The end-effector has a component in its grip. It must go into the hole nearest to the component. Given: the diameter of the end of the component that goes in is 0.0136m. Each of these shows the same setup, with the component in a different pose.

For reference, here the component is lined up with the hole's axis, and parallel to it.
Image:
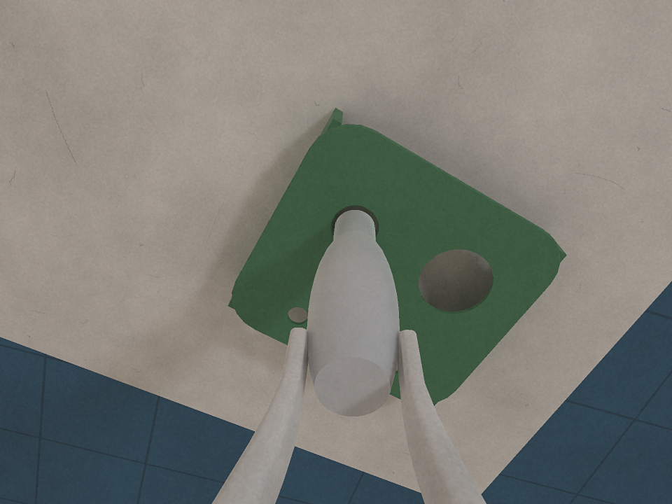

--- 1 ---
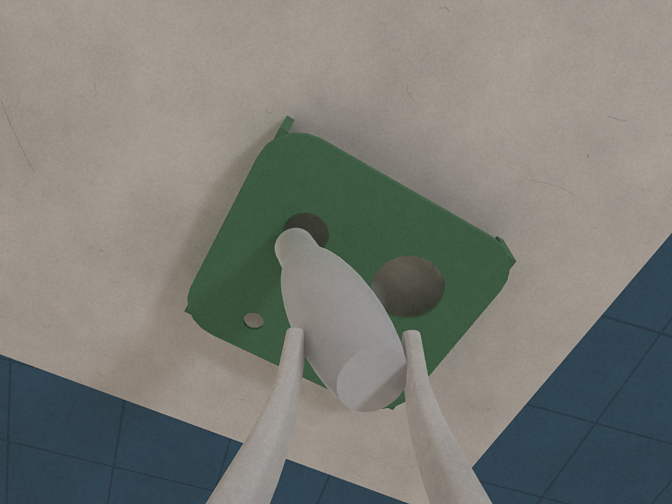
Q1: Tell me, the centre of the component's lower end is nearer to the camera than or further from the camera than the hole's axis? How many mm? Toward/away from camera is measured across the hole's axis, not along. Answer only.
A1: further, 3.7 mm

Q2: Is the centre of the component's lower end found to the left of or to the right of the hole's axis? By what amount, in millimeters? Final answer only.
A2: left, 2.8 mm

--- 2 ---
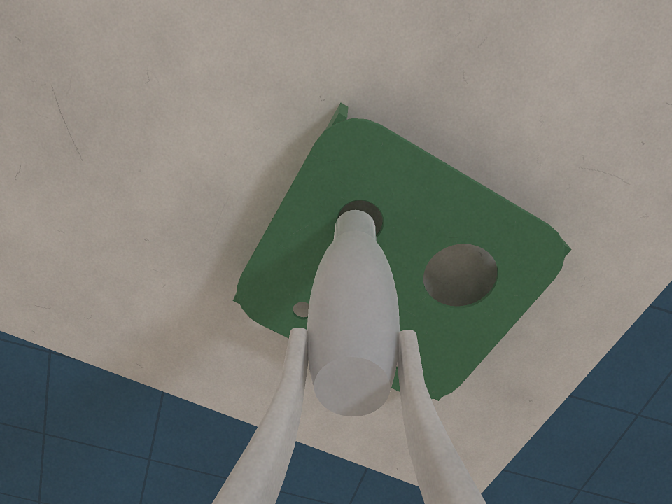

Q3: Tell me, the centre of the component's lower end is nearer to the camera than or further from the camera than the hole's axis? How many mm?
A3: further, 1.5 mm

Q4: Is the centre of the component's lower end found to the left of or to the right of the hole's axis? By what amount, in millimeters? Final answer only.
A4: left, 1.6 mm

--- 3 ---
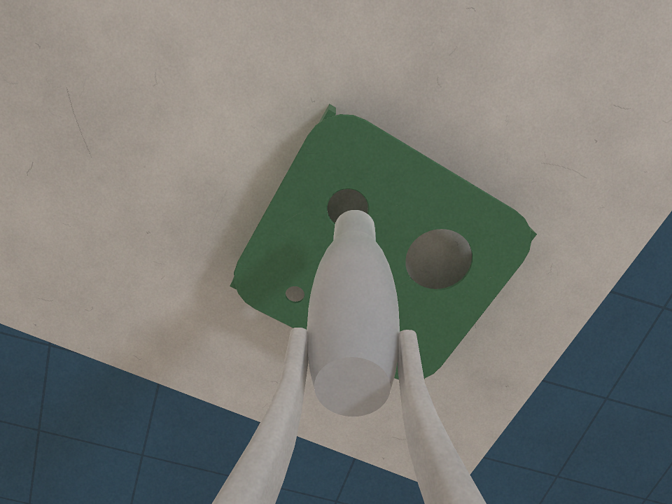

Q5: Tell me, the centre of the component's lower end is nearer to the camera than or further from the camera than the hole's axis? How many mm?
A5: further, 0.3 mm

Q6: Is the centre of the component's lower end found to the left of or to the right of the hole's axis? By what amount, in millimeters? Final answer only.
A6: right, 2.0 mm

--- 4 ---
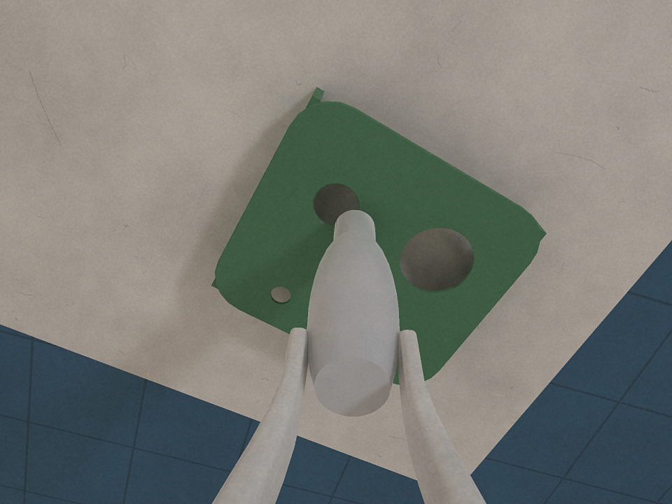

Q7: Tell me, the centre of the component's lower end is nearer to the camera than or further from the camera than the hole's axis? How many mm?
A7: further, 5.8 mm

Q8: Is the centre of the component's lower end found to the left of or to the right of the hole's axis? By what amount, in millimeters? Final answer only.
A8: right, 6.9 mm
